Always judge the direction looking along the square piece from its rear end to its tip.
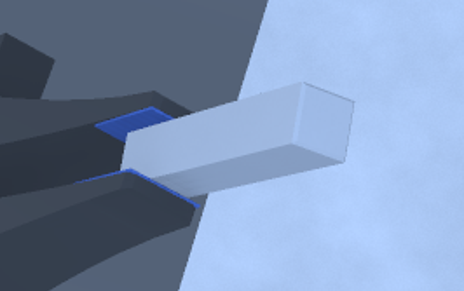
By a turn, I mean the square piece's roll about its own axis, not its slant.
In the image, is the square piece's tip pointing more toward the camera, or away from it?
toward
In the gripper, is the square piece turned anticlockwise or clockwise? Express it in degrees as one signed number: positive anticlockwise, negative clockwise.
-9
